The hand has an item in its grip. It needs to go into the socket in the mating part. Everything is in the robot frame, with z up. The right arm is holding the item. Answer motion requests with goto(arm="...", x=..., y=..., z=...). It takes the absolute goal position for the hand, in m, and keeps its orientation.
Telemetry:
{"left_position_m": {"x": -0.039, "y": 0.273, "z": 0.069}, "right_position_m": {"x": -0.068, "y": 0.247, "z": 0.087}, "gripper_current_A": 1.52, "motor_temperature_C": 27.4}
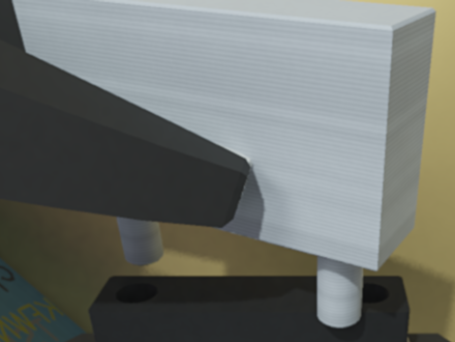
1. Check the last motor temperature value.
27.4 C
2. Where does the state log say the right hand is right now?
{"x": -0.068, "y": 0.247, "z": 0.087}
